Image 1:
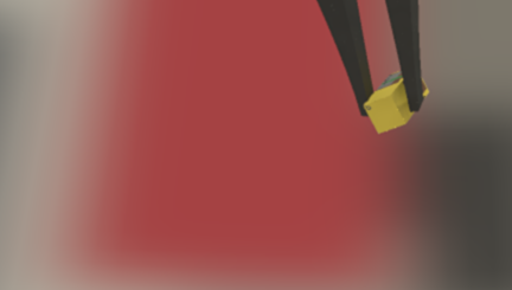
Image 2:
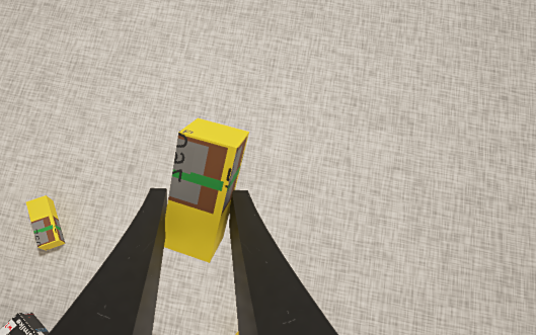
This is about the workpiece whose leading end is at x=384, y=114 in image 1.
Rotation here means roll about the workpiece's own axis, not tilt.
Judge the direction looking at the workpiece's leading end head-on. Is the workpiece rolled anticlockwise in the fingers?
yes

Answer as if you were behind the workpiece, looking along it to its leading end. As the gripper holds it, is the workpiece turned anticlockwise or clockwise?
clockwise

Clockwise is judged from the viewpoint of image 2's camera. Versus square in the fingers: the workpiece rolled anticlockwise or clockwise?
clockwise
